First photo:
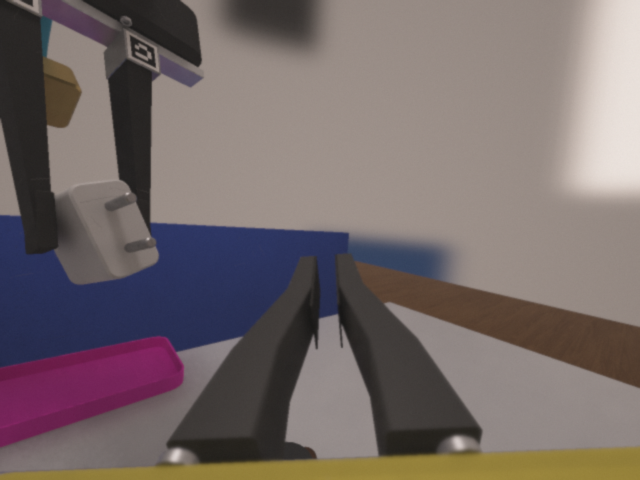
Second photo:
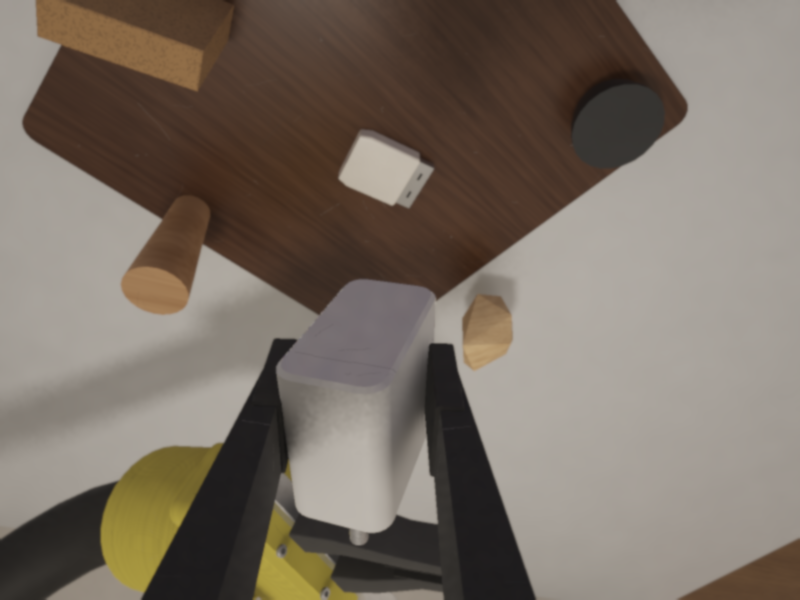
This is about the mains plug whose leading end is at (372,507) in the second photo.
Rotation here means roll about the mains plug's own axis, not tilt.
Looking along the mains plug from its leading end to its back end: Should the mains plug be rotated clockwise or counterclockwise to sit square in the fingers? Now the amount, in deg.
18° clockwise

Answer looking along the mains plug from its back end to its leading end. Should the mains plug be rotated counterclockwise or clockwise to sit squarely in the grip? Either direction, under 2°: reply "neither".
counterclockwise

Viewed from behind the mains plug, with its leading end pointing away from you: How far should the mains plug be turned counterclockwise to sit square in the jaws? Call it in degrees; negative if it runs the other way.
18

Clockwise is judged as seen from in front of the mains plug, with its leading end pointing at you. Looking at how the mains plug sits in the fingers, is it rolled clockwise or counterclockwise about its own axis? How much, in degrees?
18° counterclockwise
